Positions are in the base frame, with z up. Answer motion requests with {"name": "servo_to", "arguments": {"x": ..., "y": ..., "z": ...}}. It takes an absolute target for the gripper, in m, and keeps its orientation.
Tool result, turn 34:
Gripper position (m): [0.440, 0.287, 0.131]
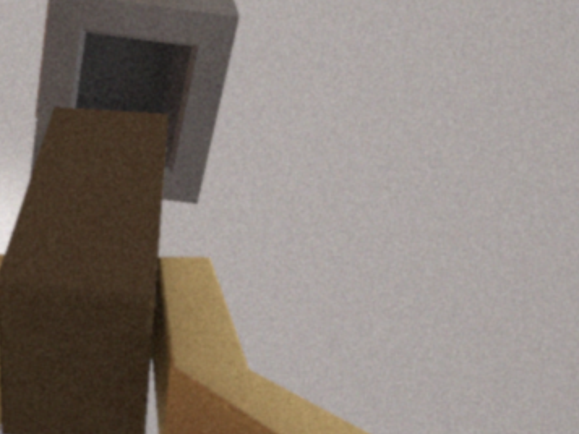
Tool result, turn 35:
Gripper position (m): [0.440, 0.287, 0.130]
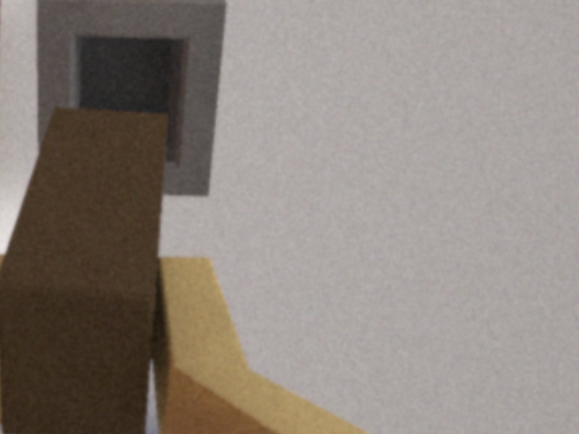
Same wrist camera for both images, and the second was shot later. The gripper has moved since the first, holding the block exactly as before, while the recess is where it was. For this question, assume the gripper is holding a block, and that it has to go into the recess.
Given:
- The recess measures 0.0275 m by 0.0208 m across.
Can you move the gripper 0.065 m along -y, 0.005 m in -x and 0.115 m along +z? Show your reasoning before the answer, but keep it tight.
Now at [0.440, 0.287, 0.130]
Move by [-0.005, -0.065, 0.115]
x: 0.440 - 0.005 = 0.435
y: 0.287 - 0.065 = 0.222
z: 0.130 + 0.115 = 0.245
So: {"name": "servo_to", "arguments": {"x": 0.435, "y": 0.222, "z": 0.245}}
